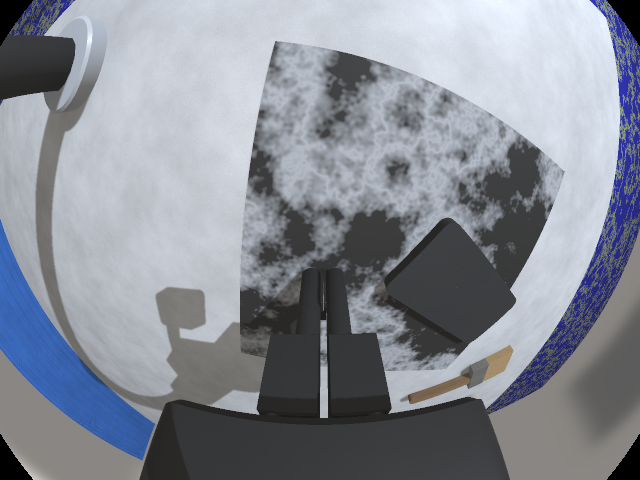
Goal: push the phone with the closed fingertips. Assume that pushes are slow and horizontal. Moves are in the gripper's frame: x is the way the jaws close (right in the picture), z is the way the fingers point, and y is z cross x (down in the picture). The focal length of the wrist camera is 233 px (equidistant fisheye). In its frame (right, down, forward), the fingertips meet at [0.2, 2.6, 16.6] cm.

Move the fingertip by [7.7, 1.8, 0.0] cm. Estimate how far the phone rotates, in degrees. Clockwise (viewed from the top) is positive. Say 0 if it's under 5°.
0
